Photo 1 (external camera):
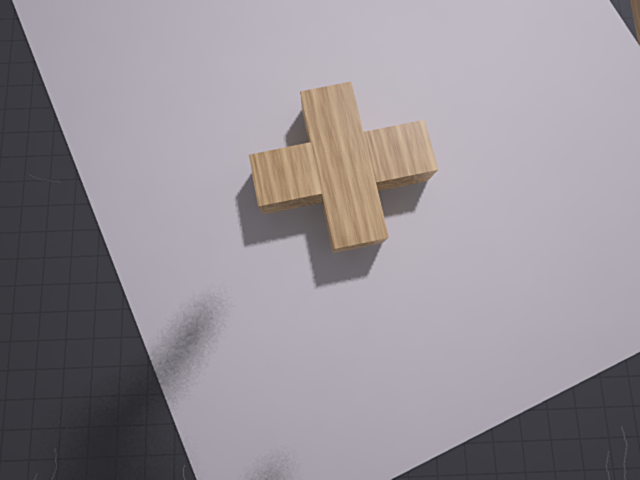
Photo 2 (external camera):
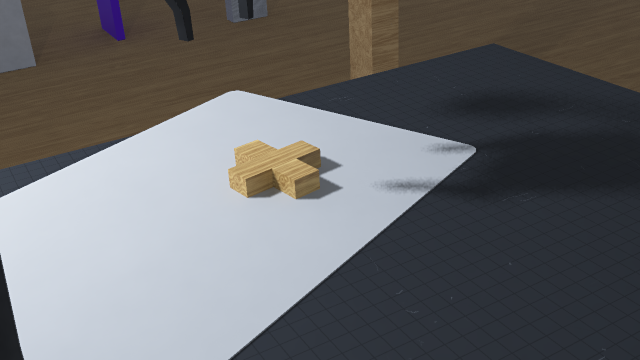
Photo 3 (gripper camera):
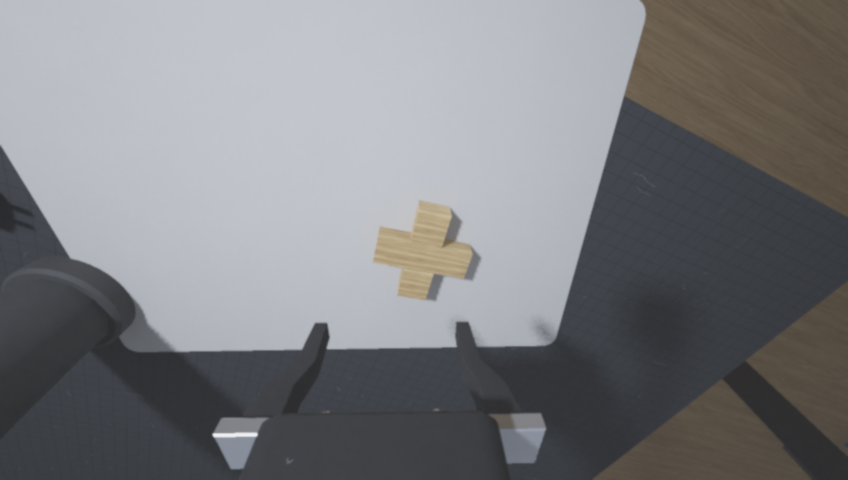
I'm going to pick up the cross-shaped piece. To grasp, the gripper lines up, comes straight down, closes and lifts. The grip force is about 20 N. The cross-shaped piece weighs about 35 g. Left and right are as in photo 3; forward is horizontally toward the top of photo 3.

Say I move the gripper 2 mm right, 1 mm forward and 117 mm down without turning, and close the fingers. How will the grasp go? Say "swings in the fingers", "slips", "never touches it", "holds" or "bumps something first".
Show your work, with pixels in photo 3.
Open fingertips: (364, 218) and (442, 219)
Their height above the table: 11 mm
Way in: a finger hits the cross-shaped piece at (443, 216).
Answer: bumps something first
